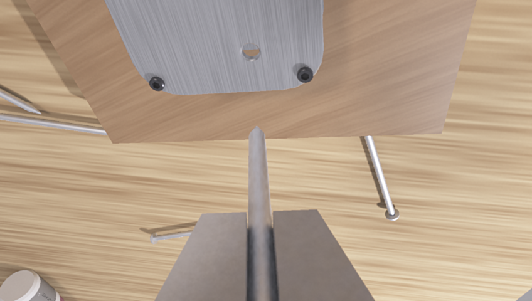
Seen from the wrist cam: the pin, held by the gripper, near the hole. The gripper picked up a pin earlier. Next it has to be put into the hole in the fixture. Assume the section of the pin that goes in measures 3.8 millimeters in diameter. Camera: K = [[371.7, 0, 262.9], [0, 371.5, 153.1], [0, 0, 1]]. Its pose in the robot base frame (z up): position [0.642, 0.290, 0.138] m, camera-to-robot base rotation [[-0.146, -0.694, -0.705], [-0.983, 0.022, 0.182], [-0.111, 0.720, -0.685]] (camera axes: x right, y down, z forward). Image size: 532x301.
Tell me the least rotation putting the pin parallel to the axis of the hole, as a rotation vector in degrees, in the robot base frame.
[-11, -18, 0]
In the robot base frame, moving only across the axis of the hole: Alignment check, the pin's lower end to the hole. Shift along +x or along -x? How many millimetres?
+x, 5.0 mm
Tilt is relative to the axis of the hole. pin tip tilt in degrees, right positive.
-4
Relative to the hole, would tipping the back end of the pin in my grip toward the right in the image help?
No
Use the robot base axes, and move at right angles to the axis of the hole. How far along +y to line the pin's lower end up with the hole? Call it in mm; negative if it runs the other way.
4.3
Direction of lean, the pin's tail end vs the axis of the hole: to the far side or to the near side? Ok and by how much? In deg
Near side, 20°
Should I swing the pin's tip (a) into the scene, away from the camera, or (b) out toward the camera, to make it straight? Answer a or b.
b
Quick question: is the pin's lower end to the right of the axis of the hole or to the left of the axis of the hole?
Right
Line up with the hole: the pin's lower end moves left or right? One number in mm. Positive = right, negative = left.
-5.7
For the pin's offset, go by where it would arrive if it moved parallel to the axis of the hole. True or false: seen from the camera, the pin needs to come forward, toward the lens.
True
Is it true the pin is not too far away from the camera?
No
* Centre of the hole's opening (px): [250, 52]
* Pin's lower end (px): [256, 127]
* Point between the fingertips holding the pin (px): [260, 230]
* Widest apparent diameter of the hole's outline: 18 px
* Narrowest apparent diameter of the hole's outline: 16 px
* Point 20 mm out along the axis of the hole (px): [239, 95]
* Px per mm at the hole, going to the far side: 3.1
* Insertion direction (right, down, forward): [0.11, -0.72, 0.69]
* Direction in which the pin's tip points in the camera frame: [-0.03, -0.46, 0.89]
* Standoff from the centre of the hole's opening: 26.0 mm
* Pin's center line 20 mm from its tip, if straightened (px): [244, 192]
